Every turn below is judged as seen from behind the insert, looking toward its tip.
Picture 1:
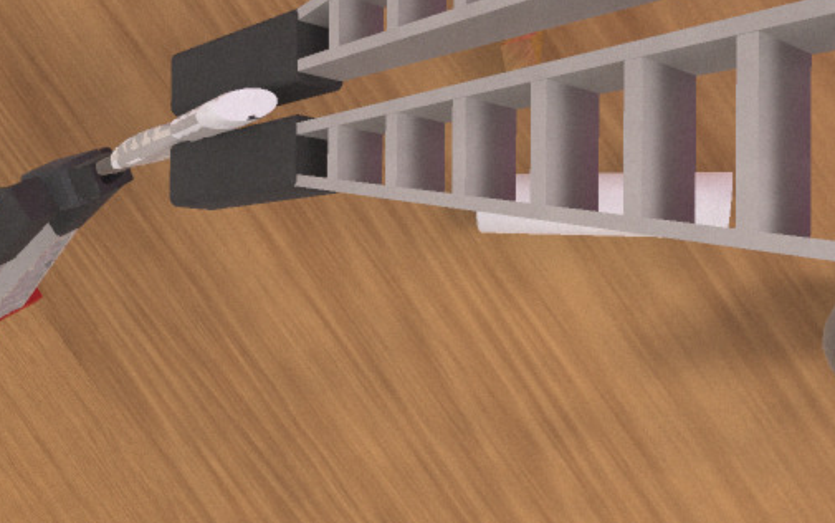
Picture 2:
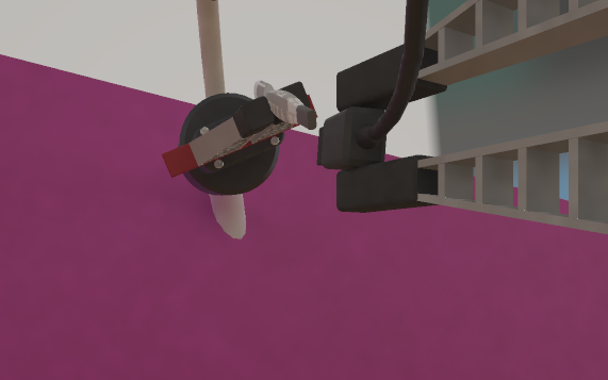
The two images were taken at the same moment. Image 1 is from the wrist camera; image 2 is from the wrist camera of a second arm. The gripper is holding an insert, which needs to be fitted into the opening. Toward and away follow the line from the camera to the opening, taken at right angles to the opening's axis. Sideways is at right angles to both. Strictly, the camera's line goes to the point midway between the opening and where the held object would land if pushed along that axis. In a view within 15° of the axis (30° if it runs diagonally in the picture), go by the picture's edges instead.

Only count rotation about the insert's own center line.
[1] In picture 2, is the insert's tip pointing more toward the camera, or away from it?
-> toward
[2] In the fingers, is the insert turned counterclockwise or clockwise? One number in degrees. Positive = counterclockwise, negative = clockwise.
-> 12.3
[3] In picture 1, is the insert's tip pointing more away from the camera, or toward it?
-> away
